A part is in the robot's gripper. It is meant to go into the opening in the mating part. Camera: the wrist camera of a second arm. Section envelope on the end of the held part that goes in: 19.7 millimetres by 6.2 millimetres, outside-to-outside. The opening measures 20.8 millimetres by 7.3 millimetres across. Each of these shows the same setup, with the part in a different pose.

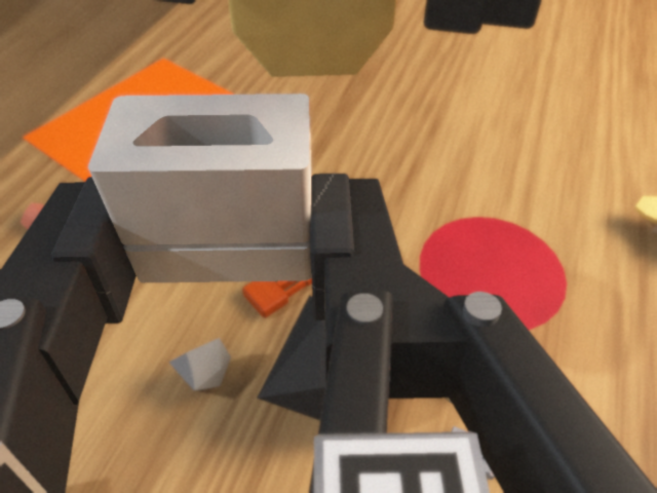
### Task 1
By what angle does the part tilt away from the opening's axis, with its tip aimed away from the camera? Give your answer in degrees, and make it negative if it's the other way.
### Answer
0.0

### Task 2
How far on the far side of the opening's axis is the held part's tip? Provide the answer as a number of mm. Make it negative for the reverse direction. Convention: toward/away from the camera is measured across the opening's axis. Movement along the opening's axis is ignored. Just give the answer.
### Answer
-3.4

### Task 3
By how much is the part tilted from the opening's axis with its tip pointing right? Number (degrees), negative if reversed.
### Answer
0.0

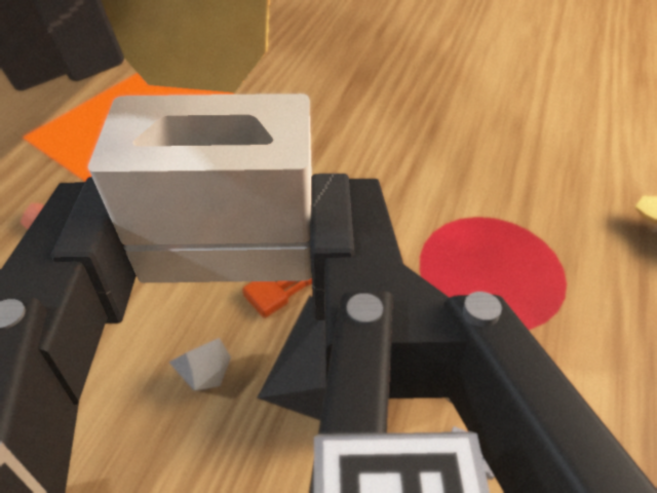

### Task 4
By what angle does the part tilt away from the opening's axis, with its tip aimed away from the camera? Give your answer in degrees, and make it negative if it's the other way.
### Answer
-0.9

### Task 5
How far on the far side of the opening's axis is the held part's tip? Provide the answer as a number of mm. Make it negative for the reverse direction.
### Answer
-1.9

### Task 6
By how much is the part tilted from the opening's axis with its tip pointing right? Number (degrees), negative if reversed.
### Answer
-7.1

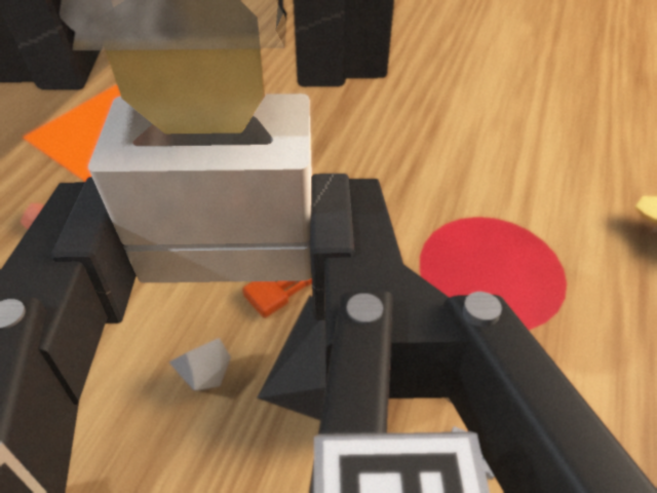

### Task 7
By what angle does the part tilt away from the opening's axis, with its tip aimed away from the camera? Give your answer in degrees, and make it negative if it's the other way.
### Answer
0.0

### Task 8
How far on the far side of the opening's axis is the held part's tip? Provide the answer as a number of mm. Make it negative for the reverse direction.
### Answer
0.0

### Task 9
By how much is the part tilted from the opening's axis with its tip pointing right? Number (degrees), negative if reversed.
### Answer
0.0
